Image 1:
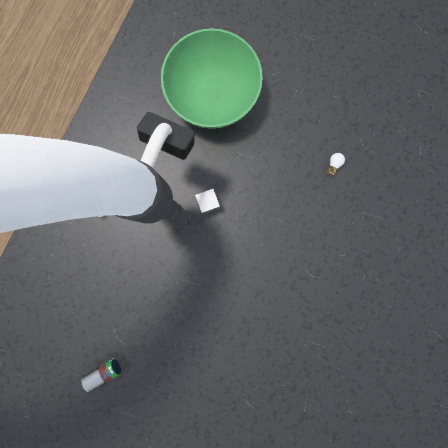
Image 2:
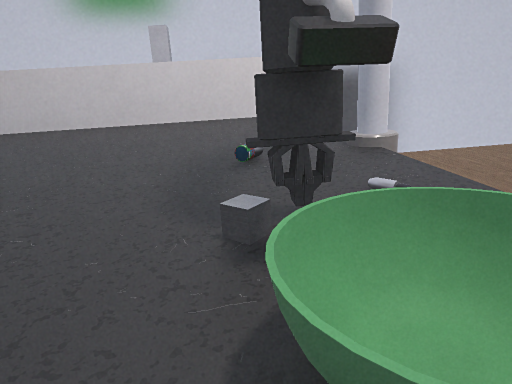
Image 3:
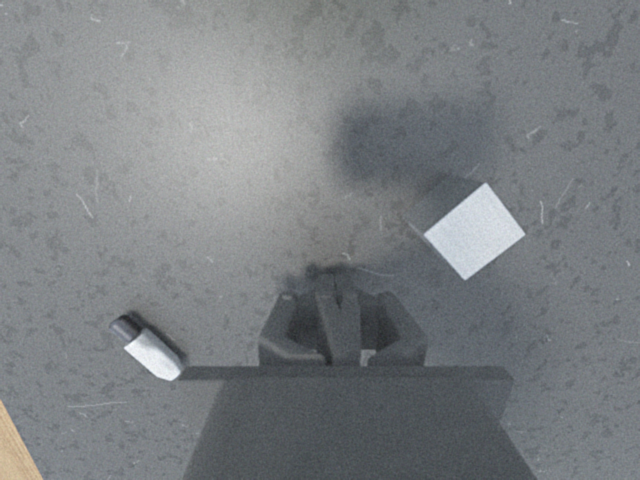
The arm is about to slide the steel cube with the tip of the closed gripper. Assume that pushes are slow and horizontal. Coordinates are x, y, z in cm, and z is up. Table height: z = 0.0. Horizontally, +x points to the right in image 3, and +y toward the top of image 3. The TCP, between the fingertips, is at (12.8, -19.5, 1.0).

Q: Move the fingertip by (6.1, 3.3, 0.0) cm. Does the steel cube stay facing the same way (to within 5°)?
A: No
